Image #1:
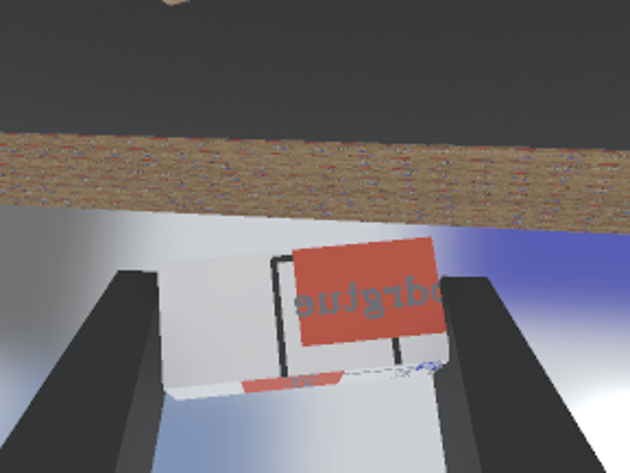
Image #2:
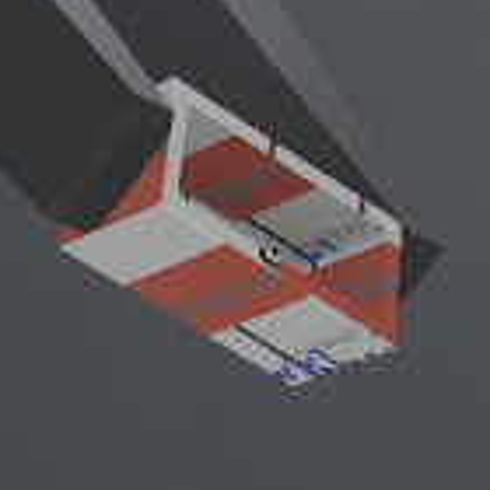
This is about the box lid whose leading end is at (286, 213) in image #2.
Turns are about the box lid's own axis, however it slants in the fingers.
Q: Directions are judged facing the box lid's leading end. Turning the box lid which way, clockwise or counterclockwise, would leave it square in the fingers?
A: counterclockwise
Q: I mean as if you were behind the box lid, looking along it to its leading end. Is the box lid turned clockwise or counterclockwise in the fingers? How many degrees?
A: 7° counterclockwise
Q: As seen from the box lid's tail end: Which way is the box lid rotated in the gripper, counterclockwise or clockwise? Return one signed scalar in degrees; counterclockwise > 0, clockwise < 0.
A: 7
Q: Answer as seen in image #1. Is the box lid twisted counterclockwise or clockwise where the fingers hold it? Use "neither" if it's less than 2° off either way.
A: counterclockwise
